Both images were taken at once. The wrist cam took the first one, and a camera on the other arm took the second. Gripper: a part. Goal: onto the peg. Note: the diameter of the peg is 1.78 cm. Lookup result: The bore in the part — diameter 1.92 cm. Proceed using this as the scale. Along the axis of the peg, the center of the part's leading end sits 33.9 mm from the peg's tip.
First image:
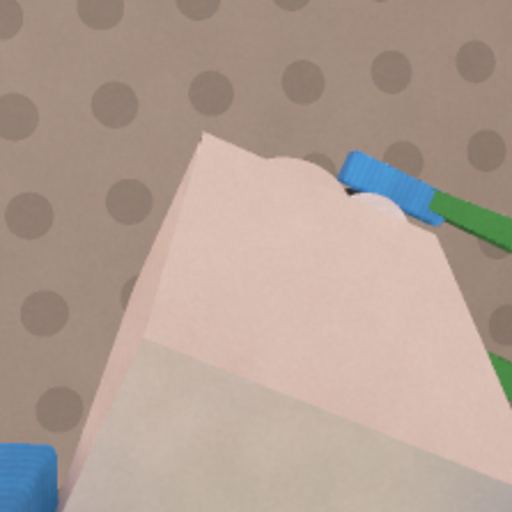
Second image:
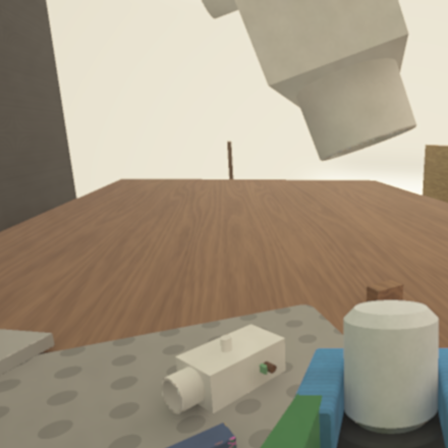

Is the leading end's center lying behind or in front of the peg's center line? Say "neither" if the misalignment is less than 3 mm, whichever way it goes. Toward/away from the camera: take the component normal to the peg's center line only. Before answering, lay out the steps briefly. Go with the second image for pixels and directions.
Leading end at [368, 144], peg at [390, 307]
Gap along the axis ≈ 33.9 mm
Pushed straight on, it lands at [369, 293]
Its miss has a component of 13.7 px away from the viewer
Scale that way ≈ 0.85 px/mm
Offset = 13.7 / 0.85 = 16.1 mm
=> behind
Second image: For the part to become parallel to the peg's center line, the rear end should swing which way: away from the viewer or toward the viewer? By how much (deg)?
away, 9 degrees
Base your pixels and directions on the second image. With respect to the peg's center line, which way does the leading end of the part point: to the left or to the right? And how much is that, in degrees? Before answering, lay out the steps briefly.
Leading end at [368, 144]
30 mm back along its center line: [320, 6]
If it were straight, that would be at [368, 8]
The difference has a component of 46.5 px to the left
At about 4.61 px/mm, that's 46.5 / 4.61 = 10.1 mm
Its rear end leans asin(10.1 / 30) = 20° that way, so its leading end points to the right
=> right, 20 degrees
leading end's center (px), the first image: [283, 225]
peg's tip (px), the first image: [367, 237]
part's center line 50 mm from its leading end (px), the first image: [284, 395]
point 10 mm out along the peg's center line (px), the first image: [372, 238]
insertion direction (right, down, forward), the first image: [-0.01, 0.02, 1.00]
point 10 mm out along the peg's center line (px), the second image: [390, 254]
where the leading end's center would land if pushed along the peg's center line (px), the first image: [283, 226]
